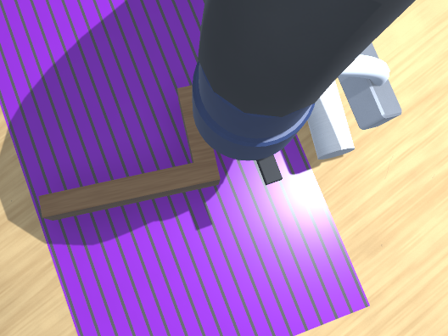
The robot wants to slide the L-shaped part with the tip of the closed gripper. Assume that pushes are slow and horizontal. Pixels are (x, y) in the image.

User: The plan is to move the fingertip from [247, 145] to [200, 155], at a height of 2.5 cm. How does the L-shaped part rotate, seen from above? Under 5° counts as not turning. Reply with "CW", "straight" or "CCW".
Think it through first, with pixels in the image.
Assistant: In the image, it goes mostly left.
The center of mass is at [151, 170].
The push's line passes through the center of mass.
Pushing left, through the center of mass, slides it with almost no turn.
Answer: straight
